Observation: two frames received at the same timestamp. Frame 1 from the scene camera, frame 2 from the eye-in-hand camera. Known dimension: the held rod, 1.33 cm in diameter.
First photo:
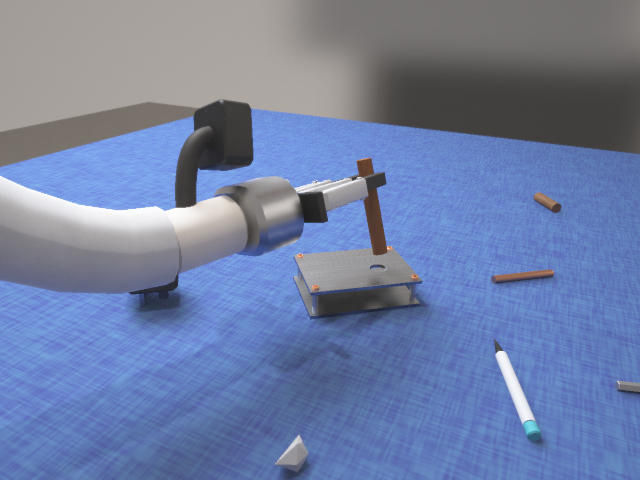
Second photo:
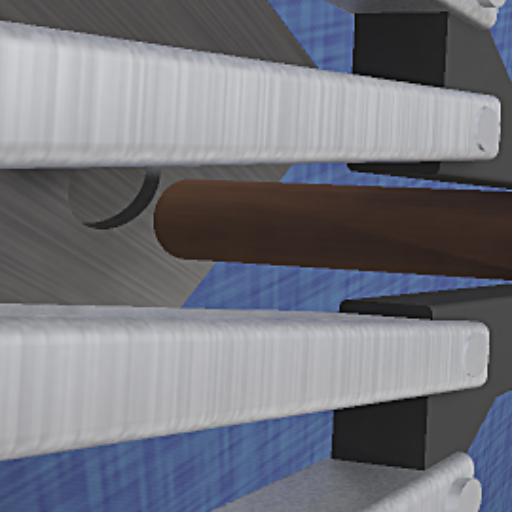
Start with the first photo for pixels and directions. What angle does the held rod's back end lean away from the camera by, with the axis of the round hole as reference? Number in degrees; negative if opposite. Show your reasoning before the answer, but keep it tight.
If it were straight, the held rod would be seen about 64° from end-on
It's seen about 75° from end-on
Its back end leans 75 - 64 = 11° farther from the camera, so its leading end points closer to the camera
Answer: 11
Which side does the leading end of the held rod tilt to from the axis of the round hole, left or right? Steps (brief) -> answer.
Leading end at (380, 253)
50 mm back along its center line: (370, 199)
If it were straight, that would be at (384, 200)
The difference has a component of 14.4 px left
At about 1.16 px/mm, that's 14.4 / 1.16 = 12.4 mm
Its back end leans asin(12.4 / 50) = 14° that way, so its leading end points right
Answer: Right
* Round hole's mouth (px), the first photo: (378, 268)
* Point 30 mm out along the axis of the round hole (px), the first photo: (381, 238)
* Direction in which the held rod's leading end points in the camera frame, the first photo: [0.20, 0.96, 0.21]
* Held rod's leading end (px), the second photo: (189, 219)
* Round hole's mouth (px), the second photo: (116, 185)
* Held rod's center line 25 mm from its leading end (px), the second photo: (319, 225)
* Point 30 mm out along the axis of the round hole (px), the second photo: (258, 247)
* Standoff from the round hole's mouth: 15.7 mm
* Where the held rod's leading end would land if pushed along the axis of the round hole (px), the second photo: (116, 187)
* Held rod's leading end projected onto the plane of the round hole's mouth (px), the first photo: (378, 268)
